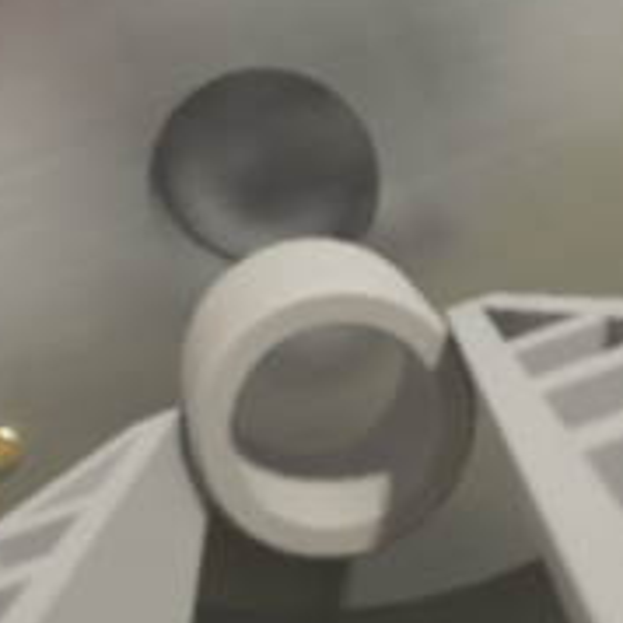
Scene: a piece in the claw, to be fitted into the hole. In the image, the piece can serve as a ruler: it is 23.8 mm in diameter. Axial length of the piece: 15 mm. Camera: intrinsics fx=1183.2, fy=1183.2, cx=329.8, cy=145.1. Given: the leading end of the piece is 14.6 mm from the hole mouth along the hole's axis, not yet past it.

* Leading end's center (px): [310, 364]
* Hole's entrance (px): [263, 184]
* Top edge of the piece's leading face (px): [310, 239]
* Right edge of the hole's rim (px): [379, 183]
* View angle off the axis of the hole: 9.8°
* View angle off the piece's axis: 21.6°
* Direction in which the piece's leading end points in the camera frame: [-0.17, -0.16, 0.97]
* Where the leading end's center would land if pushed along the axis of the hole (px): [309, 320]

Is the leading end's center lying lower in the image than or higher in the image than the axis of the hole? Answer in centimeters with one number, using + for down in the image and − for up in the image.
1.5

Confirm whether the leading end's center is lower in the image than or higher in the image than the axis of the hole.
Lower

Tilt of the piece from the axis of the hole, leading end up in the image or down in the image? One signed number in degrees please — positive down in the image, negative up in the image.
-1.7
